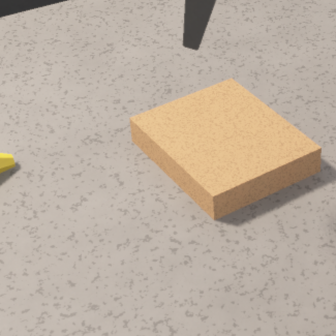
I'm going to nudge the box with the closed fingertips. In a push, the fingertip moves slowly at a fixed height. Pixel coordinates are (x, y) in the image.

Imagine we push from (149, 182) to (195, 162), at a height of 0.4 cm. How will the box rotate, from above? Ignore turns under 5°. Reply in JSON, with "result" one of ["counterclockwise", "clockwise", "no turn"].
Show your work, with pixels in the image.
In the image, it goes mostly right.
The center of mass is at (223, 144). Projected to the push's height, it's at (223, 152).
The push's line passes through the center of mass.
Pushing right, through the center of mass, slides it with almost no turn.
Answer: {"result": "no turn"}
